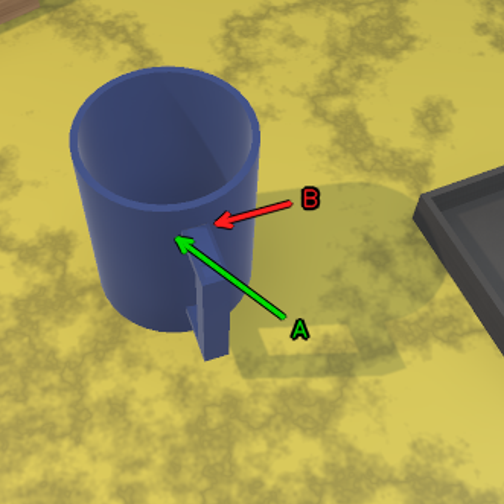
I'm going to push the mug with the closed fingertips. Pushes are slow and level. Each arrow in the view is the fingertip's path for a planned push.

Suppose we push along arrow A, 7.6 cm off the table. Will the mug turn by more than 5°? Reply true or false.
true

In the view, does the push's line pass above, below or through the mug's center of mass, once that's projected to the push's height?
Below it

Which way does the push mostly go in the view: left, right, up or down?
left
